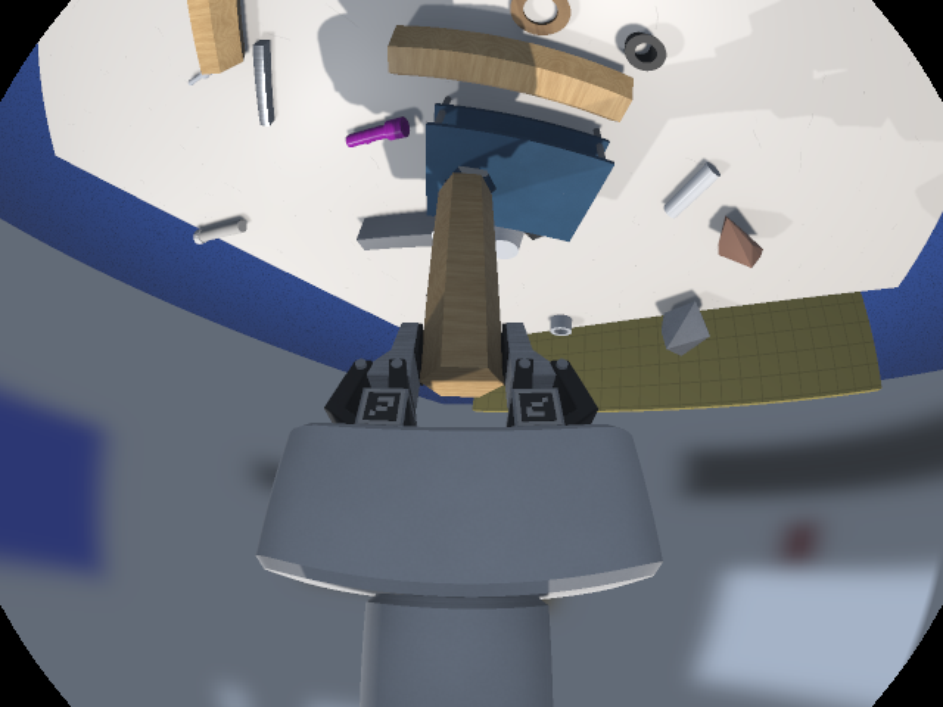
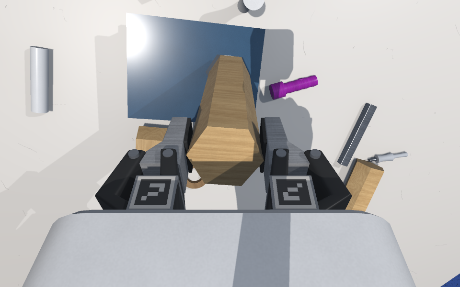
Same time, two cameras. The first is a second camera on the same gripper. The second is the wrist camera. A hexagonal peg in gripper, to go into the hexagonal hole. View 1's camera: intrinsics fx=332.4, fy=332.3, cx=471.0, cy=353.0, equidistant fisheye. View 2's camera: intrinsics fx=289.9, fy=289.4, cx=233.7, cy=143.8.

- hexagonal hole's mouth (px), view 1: (470, 184)
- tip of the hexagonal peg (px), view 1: (465, 192)
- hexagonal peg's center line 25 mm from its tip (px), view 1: (464, 213)
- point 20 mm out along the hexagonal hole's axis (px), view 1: (466, 204)
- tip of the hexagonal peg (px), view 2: (229, 74)
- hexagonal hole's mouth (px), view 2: (225, 73)
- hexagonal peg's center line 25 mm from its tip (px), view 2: (229, 82)
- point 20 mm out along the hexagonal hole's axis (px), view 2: (228, 75)
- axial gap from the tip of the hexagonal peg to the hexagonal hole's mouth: 9 mm
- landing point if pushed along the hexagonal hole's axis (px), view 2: (228, 73)
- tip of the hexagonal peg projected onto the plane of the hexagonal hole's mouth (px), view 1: (467, 184)

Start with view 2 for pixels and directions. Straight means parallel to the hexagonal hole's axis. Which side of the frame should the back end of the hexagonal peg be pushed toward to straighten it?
Right

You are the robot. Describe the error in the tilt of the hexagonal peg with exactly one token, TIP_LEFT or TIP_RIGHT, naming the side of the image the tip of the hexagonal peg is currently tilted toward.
TIP_RIGHT

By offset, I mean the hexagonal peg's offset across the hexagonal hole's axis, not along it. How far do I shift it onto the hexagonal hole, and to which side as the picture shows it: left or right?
2 mm to the left

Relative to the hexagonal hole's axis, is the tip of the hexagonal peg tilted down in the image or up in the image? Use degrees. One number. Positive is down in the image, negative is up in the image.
-11

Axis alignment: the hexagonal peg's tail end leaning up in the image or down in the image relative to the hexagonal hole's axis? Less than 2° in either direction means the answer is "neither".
down

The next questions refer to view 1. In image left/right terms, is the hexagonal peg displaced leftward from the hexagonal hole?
Yes
